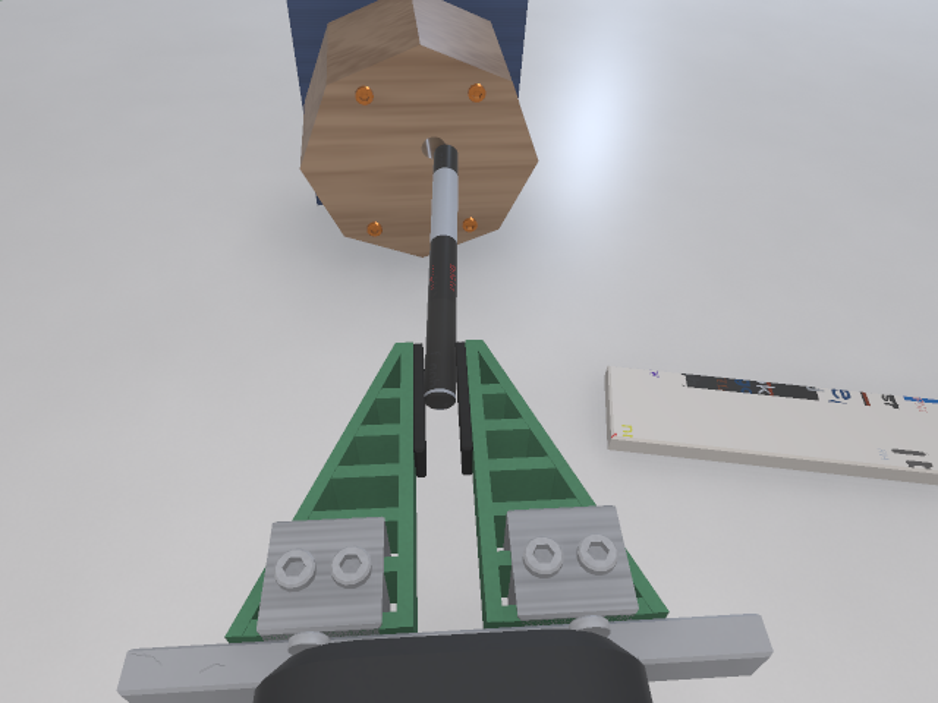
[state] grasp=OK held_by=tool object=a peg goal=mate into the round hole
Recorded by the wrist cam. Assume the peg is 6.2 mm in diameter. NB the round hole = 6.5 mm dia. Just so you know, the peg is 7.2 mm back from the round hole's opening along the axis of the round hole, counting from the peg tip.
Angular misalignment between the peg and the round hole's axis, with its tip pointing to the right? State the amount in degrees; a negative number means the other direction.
8
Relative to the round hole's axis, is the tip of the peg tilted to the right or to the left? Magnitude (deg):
Right, 8 degrees
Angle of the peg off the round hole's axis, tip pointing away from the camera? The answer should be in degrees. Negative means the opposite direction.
-5
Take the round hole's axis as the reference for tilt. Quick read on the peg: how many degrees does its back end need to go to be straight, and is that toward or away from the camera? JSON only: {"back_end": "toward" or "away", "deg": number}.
{"back_end": "toward", "deg": 5}
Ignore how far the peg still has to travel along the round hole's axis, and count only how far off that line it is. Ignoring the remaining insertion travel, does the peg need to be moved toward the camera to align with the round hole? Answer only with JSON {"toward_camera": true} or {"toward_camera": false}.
{"toward_camera": false}
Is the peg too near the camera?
Yes
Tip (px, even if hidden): [446, 153]
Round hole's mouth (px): [433, 147]
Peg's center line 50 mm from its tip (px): [442, 301]
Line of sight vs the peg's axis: 37 degrees
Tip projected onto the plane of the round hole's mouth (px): [443, 138]
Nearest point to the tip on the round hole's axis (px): [436, 162]
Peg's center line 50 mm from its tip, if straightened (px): [471, 283]
